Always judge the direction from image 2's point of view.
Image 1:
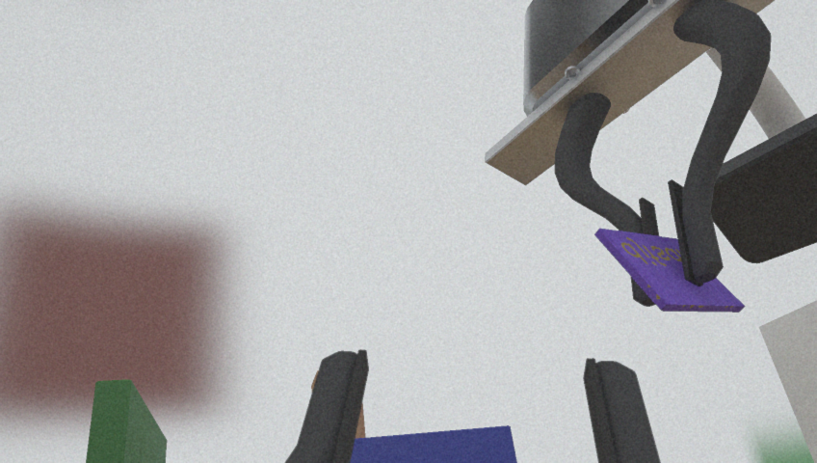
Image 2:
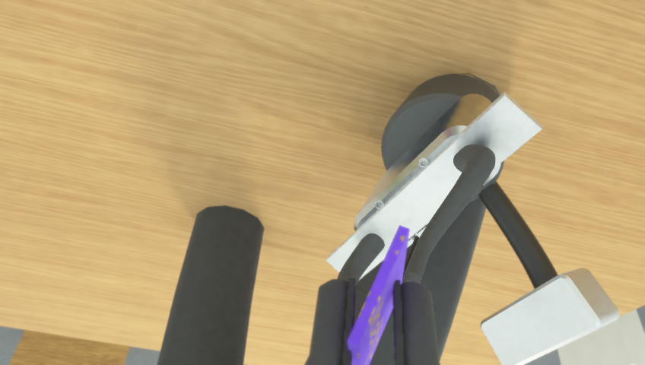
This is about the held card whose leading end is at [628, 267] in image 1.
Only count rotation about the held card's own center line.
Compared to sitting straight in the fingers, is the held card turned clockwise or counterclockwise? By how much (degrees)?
Clockwise, 22°
